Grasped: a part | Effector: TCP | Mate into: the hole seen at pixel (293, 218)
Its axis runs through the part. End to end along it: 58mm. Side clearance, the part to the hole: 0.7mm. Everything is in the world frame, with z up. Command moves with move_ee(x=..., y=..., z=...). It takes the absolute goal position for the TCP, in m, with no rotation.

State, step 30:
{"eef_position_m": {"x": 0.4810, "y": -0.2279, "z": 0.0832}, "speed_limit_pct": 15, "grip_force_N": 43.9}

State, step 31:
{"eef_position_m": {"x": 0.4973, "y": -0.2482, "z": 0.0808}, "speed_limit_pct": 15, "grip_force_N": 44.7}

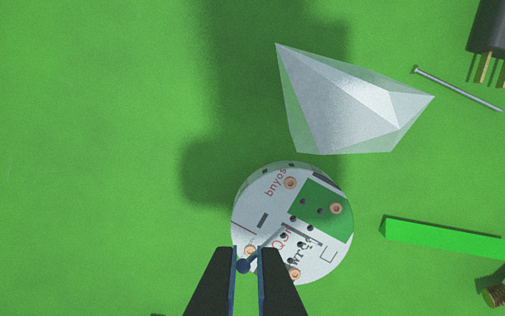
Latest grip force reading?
44.7 N
